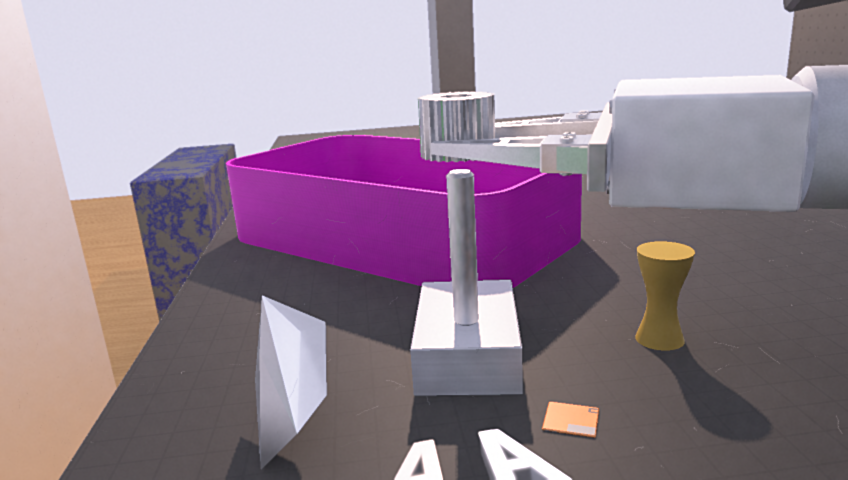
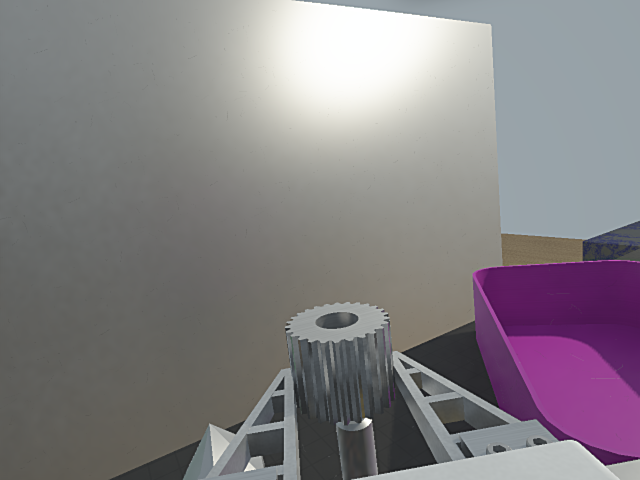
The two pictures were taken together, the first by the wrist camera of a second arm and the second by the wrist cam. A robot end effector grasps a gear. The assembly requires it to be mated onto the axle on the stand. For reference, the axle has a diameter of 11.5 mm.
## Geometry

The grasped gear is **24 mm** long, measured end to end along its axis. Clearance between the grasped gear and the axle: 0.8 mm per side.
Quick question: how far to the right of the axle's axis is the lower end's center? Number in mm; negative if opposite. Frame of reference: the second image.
-2
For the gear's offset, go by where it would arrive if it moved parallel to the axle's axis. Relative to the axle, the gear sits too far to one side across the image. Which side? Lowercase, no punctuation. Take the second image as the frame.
left
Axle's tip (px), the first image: [459, 172]
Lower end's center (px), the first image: [458, 154]
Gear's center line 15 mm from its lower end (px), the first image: [456, 118]
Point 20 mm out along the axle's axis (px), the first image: [457, 124]
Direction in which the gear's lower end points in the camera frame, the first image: [0.05, 0.95, 0.31]
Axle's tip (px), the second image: [352, 414]
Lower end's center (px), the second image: [345, 392]
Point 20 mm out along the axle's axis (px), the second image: [345, 355]
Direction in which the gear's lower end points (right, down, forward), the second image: [0.11, 0.98, 0.17]
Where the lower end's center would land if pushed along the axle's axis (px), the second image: [347, 415]
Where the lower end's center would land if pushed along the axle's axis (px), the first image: [459, 172]
